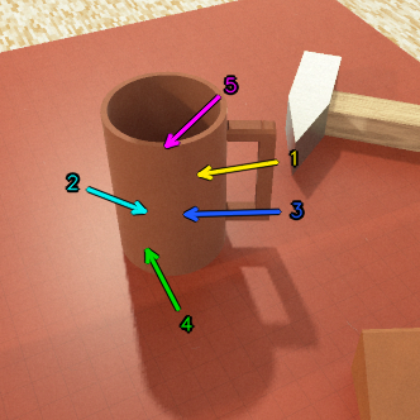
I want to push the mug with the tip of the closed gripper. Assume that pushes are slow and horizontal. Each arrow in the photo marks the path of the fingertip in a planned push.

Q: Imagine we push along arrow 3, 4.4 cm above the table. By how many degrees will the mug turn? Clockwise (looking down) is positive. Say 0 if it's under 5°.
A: 19

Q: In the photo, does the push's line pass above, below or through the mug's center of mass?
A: Below it

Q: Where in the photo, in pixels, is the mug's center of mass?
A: [180, 183]

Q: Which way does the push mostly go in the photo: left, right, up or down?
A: left
